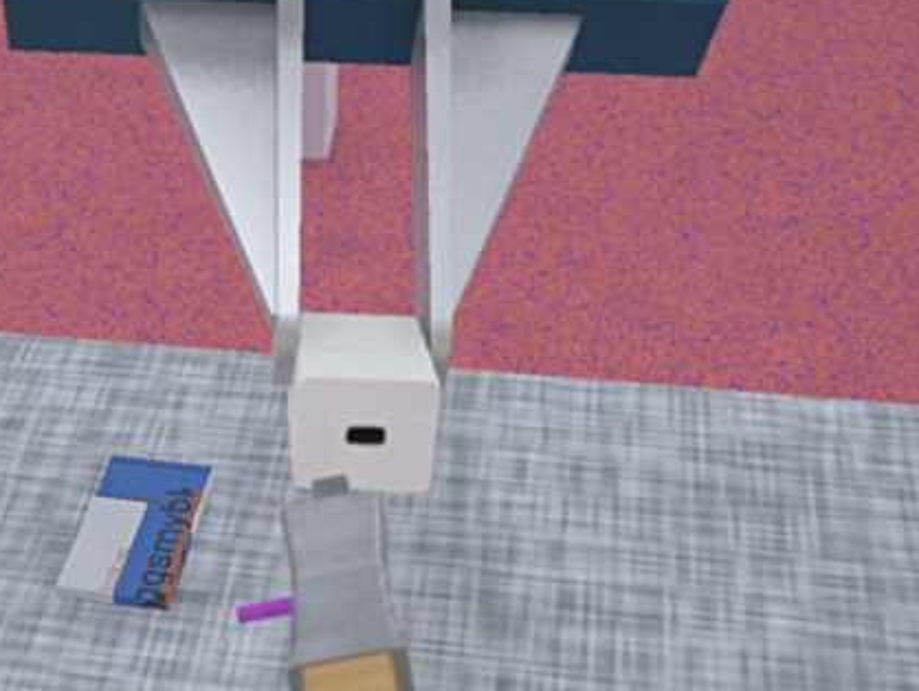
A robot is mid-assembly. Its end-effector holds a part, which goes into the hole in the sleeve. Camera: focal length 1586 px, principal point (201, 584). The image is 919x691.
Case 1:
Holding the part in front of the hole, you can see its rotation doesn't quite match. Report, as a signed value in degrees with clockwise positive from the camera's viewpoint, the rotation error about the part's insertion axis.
-15 degrees

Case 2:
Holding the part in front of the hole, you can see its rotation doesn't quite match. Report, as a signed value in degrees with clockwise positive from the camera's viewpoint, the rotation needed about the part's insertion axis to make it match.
+15 degrees

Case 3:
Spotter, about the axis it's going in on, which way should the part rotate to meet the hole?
Clockwise

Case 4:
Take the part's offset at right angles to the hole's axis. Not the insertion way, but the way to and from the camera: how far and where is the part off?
6 mm too close to the camera

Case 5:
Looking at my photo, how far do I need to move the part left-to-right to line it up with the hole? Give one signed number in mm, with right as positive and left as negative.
+5 mm

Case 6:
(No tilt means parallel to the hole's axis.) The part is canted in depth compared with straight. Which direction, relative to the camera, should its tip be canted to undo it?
Away from the camera
